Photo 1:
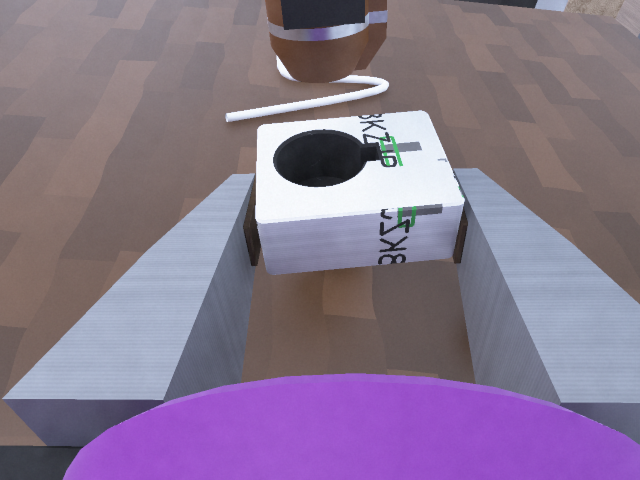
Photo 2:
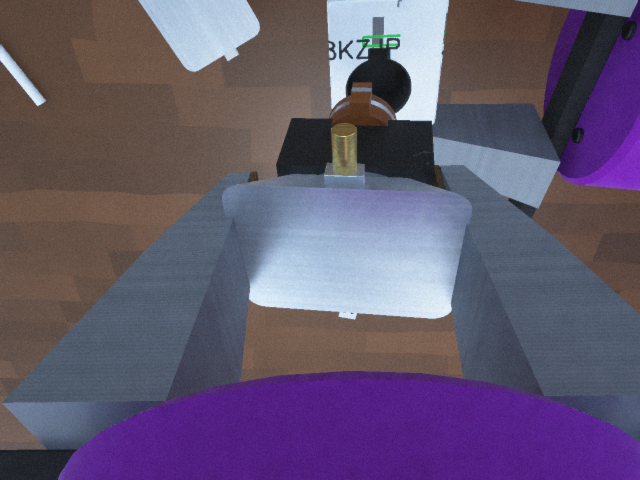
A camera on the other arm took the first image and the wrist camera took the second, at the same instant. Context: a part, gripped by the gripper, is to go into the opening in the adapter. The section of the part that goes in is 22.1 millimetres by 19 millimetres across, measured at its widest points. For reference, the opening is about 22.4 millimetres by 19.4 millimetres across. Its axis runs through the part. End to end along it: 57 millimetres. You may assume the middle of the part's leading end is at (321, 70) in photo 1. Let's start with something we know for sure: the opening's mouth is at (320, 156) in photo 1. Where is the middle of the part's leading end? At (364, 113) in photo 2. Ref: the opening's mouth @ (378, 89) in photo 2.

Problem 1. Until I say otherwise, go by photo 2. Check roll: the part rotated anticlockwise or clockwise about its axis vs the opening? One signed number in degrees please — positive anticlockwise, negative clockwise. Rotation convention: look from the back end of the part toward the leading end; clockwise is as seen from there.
0
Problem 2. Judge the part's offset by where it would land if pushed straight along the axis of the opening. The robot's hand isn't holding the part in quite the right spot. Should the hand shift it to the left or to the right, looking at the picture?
It should shift it to the right.
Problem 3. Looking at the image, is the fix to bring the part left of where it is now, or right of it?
The fix is to bring it right.
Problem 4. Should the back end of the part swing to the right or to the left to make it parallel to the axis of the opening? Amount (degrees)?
Right, 7°
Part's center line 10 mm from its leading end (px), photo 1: (318, 18)
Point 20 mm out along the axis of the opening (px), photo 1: (314, 71)
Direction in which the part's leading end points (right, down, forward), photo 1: [0.07, 0.78, 0.63]
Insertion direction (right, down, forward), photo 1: [0.05, 0.70, 0.71]
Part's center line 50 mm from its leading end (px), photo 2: (347, 234)
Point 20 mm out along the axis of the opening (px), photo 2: (383, 123)
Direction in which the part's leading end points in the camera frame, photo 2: [0.13, -0.68, 0.72]
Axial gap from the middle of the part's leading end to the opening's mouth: 17.3 mm
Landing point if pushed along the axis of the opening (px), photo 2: (361, 85)
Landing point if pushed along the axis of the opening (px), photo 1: (325, 141)
